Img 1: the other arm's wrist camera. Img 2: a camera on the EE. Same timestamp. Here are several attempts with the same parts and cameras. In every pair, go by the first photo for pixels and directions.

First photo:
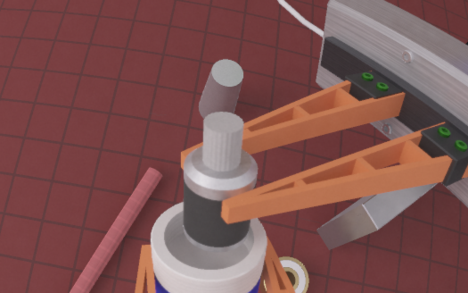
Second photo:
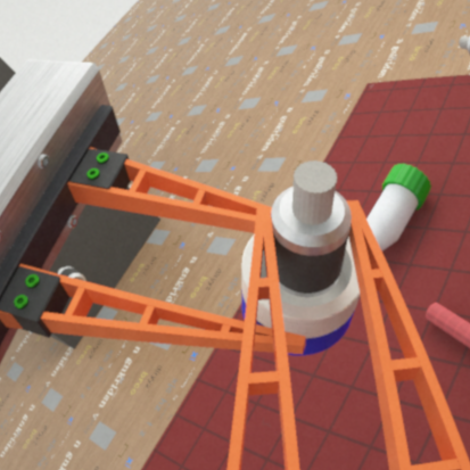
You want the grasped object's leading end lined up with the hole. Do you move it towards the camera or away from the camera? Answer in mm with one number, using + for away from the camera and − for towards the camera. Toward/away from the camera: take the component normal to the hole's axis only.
-1.2

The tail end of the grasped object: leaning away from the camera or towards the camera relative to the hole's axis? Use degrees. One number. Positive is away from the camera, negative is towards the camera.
-2
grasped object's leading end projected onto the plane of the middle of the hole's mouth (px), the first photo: (215,233)

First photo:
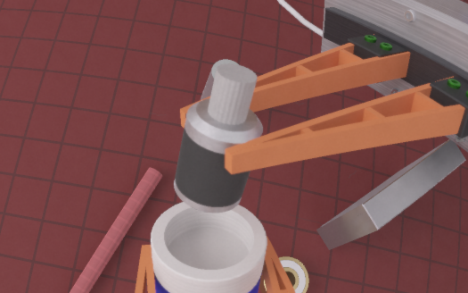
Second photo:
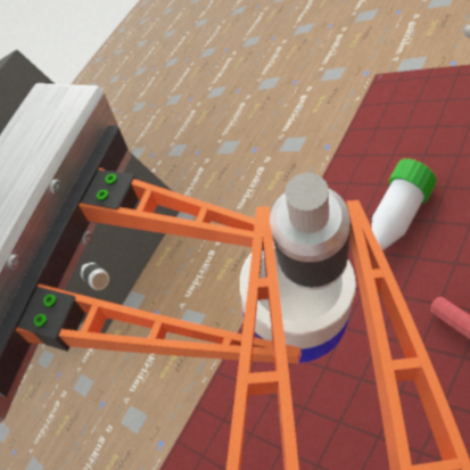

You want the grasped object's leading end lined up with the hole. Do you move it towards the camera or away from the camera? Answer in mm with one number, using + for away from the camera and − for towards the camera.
-4.0

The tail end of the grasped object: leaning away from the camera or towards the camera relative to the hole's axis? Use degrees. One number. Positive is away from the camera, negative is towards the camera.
-1
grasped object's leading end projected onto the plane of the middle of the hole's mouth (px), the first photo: (205,226)

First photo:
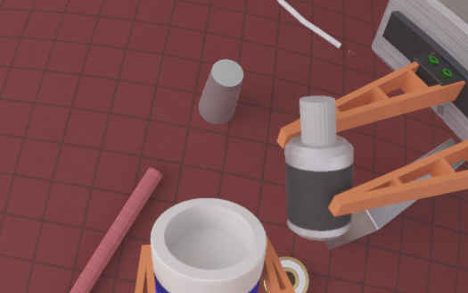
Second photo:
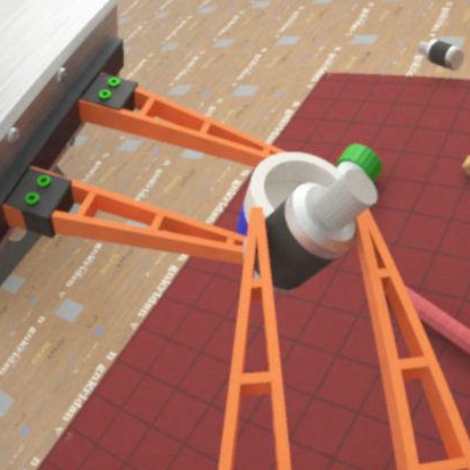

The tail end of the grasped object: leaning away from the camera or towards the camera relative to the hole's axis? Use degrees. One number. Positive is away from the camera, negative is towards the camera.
16
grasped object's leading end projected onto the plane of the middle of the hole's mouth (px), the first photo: (316,236)

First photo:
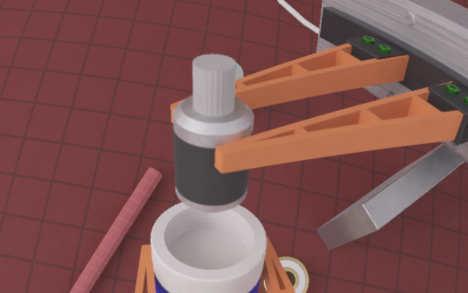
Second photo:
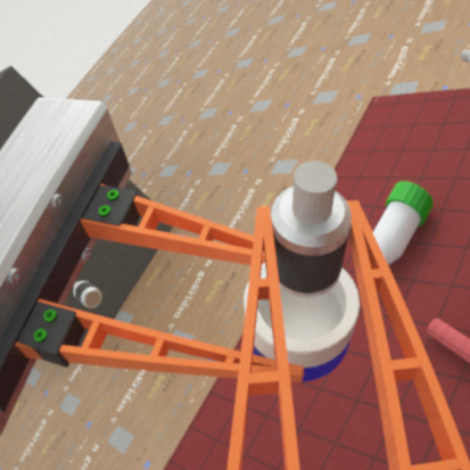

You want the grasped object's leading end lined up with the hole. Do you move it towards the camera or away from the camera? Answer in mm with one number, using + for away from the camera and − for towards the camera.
0.0

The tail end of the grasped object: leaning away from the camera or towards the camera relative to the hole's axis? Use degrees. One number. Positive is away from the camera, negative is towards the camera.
0
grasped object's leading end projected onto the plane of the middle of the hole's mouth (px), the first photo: (209,235)
